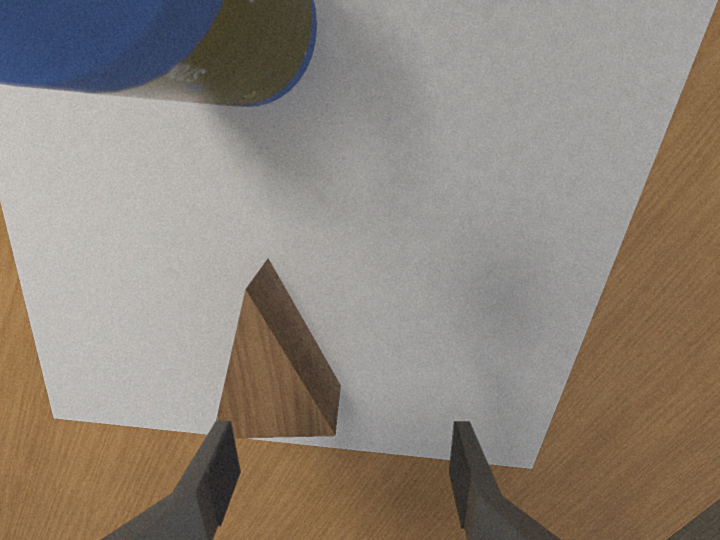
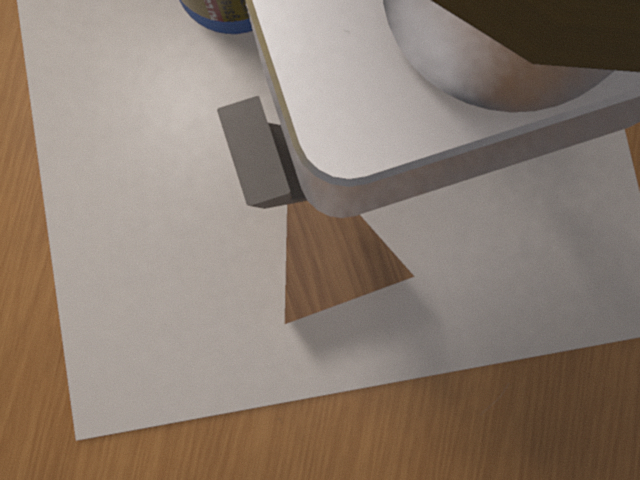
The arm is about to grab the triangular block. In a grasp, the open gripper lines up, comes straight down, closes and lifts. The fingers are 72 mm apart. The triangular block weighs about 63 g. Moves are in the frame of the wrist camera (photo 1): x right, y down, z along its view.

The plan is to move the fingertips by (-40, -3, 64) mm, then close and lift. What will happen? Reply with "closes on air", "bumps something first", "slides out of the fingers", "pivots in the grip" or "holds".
holds

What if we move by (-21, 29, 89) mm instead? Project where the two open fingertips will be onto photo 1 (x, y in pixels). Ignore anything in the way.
(251, 424) and (376, 425)

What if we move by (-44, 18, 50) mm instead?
(177, 434) and (330, 435)

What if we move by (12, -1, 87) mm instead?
(308, 372) and (435, 372)
